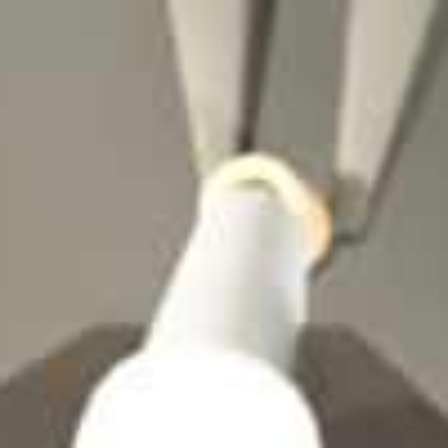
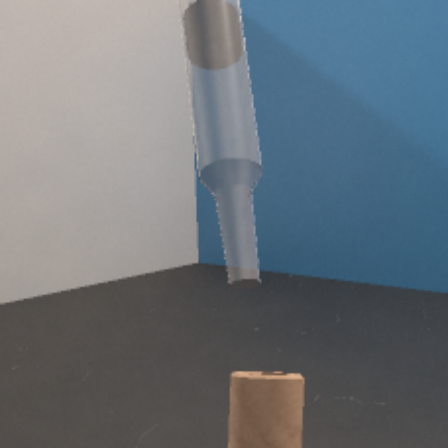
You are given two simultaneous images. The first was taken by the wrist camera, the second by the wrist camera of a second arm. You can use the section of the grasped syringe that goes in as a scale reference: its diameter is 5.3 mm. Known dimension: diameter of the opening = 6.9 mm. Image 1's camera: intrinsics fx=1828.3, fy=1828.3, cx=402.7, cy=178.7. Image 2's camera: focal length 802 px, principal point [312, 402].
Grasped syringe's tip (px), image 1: [260, 209]
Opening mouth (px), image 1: [251, 208]
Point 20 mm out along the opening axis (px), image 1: [201, 178]
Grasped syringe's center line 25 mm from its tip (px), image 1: [247, 263]
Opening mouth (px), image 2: [267, 373]
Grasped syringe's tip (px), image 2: [245, 284]
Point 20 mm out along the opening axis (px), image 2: [273, 228]
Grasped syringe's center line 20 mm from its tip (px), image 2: [228, 155]
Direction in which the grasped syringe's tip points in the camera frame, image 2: [0.14, 0.97, -0.20]
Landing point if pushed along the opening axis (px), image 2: [241, 372]
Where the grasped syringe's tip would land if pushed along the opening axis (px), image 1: [287, 225]
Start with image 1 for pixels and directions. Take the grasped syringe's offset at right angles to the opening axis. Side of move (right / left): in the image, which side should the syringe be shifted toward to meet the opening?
Left
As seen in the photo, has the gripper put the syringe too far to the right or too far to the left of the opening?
It has put it too far to the right.
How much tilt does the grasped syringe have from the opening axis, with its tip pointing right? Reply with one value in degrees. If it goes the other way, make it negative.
-9
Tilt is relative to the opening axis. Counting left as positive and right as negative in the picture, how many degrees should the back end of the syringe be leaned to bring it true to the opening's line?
9°
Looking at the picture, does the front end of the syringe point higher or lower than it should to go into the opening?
higher
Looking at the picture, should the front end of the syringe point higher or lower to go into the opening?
lower
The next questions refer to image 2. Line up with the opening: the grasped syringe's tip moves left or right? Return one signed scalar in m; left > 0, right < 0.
-0.0036
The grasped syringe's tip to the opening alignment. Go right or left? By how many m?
0.0036 m right
